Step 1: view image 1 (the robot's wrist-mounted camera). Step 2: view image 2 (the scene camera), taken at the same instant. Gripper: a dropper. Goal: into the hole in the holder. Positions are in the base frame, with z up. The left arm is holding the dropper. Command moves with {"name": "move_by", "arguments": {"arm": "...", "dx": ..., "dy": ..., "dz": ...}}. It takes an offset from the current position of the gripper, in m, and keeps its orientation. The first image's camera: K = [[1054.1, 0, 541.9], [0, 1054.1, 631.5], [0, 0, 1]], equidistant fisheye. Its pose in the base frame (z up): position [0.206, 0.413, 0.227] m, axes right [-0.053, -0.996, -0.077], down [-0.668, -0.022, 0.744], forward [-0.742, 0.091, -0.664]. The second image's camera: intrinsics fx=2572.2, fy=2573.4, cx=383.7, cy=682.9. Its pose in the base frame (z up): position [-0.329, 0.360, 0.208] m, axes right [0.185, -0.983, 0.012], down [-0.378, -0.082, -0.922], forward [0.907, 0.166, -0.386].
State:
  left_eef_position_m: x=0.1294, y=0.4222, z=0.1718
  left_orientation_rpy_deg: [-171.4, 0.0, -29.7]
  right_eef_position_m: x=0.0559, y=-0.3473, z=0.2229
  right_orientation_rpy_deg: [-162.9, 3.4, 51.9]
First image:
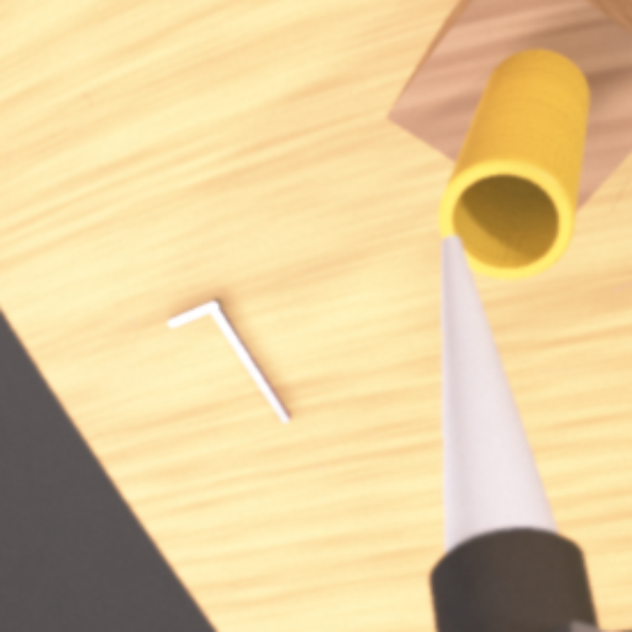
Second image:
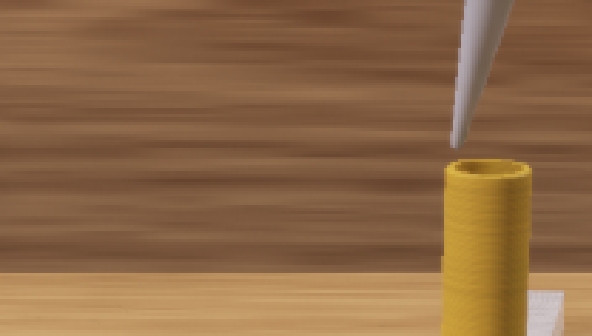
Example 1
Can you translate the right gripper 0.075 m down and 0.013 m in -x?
{"name": "move_by", "arguments": {"arm": "right", "dx": -0.0130, "dy": 0.0000, "dz": -0.0750}}
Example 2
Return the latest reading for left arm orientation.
[-171.4, 0.0, -29.7]
